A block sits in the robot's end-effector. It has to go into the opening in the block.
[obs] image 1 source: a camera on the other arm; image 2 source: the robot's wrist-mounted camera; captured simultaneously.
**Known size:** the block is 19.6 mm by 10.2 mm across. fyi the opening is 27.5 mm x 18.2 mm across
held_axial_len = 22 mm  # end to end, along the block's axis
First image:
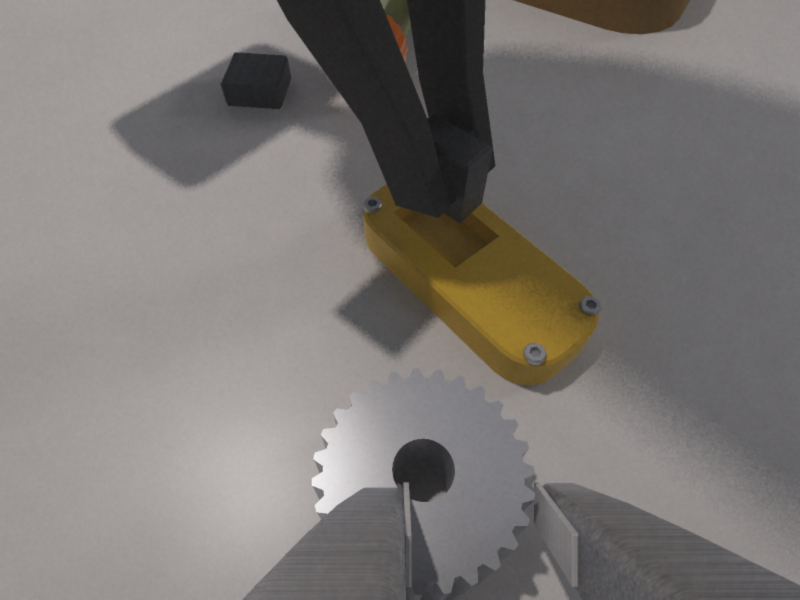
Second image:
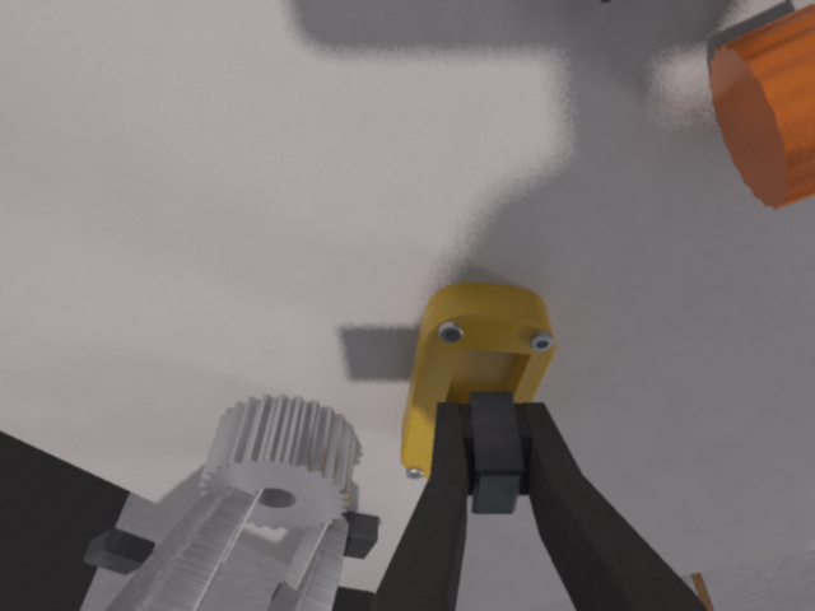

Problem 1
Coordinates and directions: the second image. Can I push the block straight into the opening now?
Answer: Not yet. Turn the block 9° clockwise, as seen from its back end. Then push it straight in.
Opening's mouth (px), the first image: (445, 224)
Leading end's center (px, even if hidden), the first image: (443, 198)
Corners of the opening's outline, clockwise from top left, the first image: (393, 212), (437, 184), (499, 236), (455, 267)
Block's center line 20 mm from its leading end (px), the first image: (449, 144)
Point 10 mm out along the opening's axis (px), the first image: (448, 201)
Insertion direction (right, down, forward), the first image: [-0.01, 0.54, 0.84]
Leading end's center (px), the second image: (487, 412)
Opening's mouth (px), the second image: (484, 385)
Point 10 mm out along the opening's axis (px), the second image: (487, 416)
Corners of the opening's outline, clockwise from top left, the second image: (460, 347), (531, 354), (504, 417), (442, 412)
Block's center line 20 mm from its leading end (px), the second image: (495, 485)
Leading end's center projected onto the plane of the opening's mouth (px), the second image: (484, 381)
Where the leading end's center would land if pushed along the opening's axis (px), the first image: (441, 221)
